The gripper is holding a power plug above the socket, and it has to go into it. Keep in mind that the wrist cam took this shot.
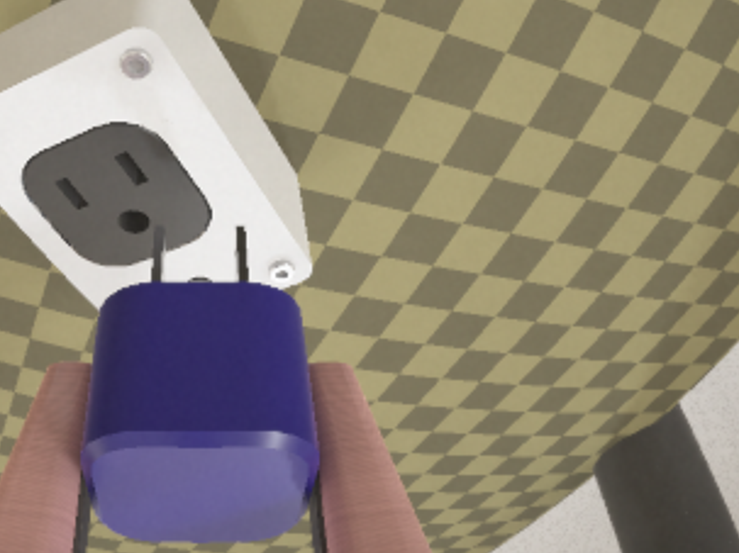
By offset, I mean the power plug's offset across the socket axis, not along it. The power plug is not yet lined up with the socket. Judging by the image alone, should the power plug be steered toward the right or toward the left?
Toward the left

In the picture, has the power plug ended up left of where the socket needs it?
No

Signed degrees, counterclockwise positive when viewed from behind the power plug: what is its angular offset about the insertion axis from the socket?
-29
